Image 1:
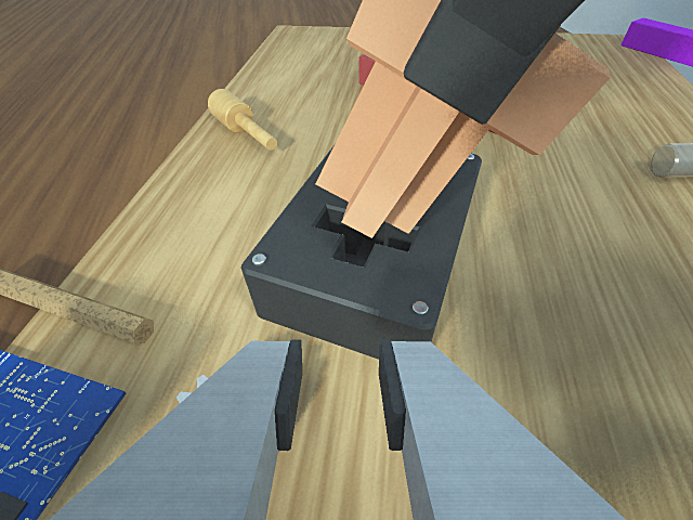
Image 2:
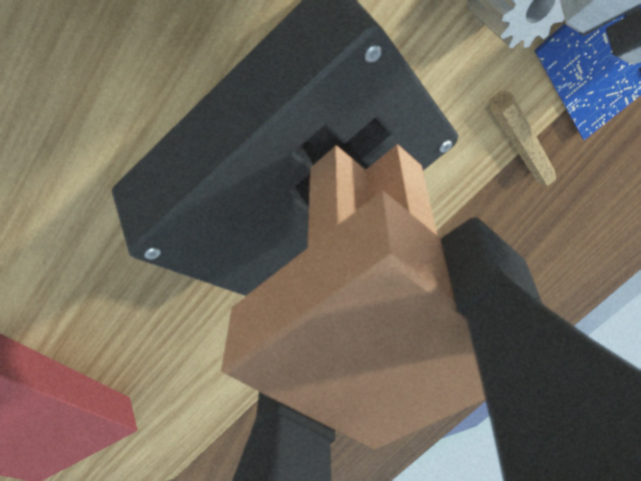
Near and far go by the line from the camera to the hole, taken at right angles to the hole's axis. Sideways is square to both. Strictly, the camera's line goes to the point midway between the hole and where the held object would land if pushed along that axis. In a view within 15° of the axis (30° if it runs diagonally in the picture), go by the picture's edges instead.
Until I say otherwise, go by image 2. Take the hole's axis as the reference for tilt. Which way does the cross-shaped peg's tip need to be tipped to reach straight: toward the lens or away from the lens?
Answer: Toward the lens, by 21°.
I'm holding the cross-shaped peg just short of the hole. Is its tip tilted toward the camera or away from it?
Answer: Away from the camera.
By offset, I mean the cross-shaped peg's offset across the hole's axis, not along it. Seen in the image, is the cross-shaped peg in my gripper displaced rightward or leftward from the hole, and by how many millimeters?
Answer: Rightward, 2 mm
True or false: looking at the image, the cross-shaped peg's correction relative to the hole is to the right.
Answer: False
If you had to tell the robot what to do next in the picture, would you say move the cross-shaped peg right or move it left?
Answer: I'd say move it left.
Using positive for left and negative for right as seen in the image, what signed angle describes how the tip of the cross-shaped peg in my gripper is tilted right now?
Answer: -17°
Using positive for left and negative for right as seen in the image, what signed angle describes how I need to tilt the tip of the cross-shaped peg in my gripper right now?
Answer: 17°
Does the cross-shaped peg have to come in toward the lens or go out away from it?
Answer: out
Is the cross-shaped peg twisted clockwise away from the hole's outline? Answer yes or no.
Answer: No
